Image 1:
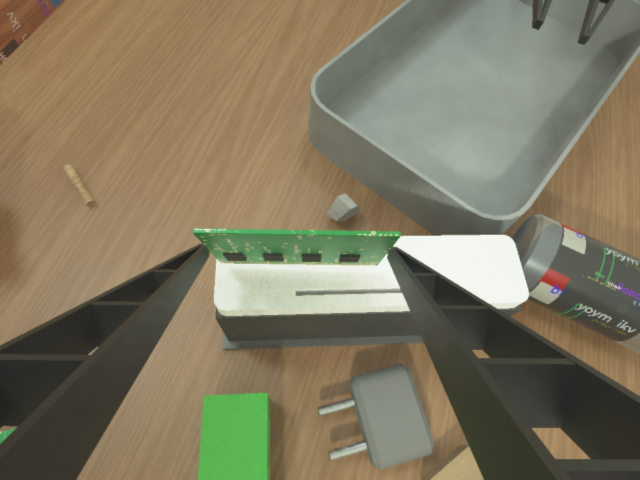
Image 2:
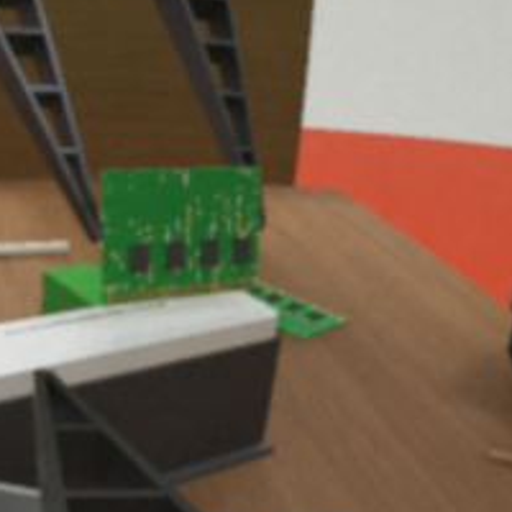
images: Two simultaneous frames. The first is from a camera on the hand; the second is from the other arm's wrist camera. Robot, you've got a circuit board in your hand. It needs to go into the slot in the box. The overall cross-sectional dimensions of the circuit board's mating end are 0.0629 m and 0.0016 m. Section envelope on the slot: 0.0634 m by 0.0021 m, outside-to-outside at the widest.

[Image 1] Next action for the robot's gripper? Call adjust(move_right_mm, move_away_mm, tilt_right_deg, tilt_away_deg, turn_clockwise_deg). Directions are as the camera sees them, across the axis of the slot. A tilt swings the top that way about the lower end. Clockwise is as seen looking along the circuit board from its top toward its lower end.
adjust(31.8, -0.1, -1, 11, -3)
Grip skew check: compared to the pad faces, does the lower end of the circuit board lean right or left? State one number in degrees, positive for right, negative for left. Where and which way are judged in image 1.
0.0
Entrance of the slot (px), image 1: [373, 290]
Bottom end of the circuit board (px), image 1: [299, 262]
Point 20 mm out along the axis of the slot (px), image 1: [383, 272]
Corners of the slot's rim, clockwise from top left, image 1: [297, 290], [446, 286], [446, 291], [297, 295]
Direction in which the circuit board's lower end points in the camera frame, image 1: [-0.03, 0.27, 0.96]
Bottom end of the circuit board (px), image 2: [183, 297]
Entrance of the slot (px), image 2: [90, 317]
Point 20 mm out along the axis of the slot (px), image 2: [94, 260]
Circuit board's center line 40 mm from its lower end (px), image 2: [185, 178]
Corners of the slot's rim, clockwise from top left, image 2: [4, 331], [164, 301], [168, 304], [7, 334]
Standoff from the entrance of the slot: 0.0064 m
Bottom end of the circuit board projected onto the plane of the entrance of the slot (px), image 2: [181, 314]
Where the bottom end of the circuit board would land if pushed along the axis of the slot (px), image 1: [299, 268]
